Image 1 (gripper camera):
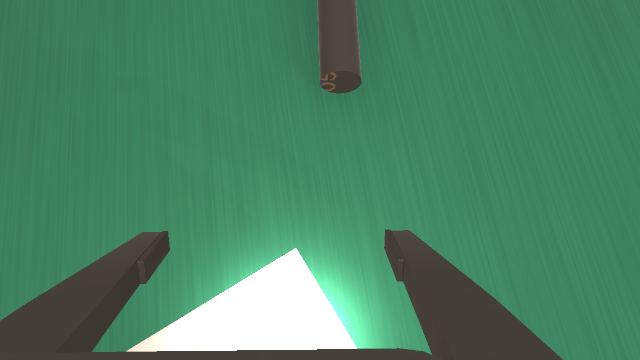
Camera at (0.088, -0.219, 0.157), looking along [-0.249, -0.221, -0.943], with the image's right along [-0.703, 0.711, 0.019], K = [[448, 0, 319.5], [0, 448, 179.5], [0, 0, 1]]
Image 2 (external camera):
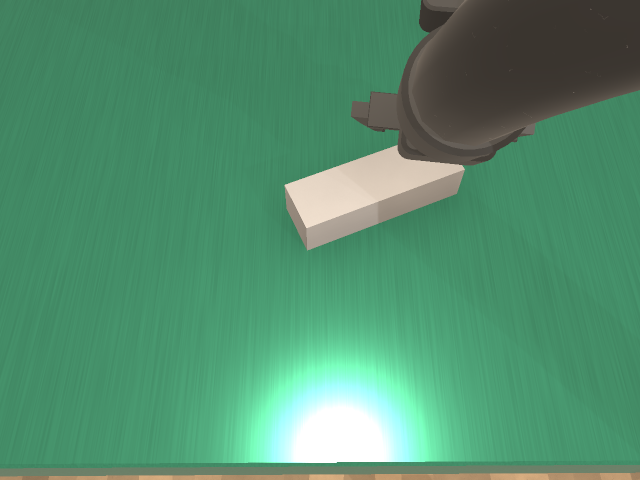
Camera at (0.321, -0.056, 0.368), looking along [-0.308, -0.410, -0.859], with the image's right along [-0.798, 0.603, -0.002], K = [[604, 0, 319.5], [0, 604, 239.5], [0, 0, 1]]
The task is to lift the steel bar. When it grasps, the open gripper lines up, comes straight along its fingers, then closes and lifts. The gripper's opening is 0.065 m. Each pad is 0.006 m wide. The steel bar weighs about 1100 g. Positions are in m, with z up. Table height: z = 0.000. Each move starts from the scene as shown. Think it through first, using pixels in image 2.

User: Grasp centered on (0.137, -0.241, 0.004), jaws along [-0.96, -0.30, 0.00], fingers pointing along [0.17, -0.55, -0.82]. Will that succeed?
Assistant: Open fingertips: (342, 222) and (390, 164)
Their height above the table: 0.004 m
Way in: a finger hits the steel bar at (420, 154).
Answer: No

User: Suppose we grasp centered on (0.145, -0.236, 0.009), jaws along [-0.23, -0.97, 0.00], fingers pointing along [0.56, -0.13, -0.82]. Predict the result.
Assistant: Open fingertips: (344, 165) and (384, 232)
Their height above the table: 0.009 m
Way in: clear.
The fingers overlap it by 0.027 m from their tips.
Width at the pads: 0.038 m
Once gripped, the pads press on it head-on.
Weight: about 1100 g
Center of mass: (373, 189)
The pads can hold that.
Answer: It's held firmly, and lifts cleanly.

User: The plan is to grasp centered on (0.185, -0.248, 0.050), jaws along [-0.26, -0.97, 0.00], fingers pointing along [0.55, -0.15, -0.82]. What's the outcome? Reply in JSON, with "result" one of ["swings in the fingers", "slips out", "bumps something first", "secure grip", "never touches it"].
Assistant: Open fingertips: (291, 144) and (327, 219)
Their height above the table: 0.050 m
Way in: clear.
Between the pads: nothing. They close 0.022 m short of it.
Answer: {"result": "never touches it"}
